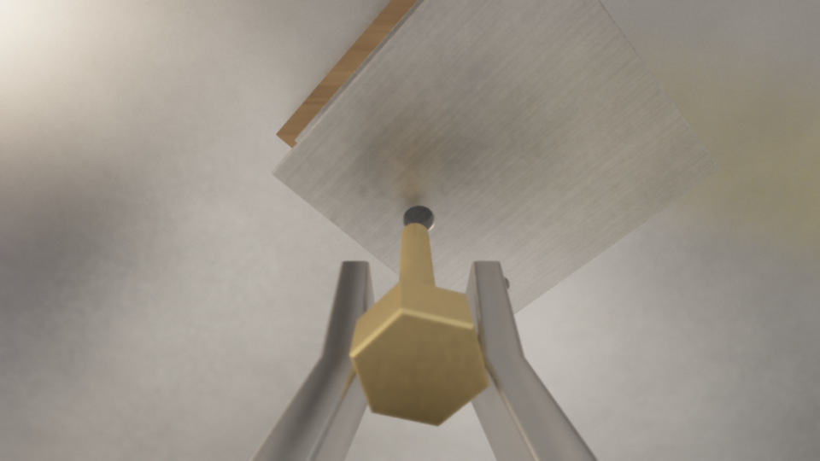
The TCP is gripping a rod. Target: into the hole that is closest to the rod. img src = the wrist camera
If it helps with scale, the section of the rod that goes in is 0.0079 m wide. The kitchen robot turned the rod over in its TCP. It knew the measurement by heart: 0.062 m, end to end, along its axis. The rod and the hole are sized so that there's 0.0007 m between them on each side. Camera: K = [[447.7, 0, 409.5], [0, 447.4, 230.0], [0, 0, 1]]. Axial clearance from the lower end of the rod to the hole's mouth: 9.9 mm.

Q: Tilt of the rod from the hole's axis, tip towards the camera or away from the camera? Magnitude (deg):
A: 10.8° away
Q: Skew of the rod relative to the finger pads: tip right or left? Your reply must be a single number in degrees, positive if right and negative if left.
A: -0.2
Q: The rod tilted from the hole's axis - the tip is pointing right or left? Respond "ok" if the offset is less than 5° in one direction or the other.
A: ok
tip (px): (414, 236)
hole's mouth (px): (418, 220)
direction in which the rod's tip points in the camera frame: [0.00, -0.32, 0.95]
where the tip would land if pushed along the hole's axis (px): (414, 219)
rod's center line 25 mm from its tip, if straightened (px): (416, 289)
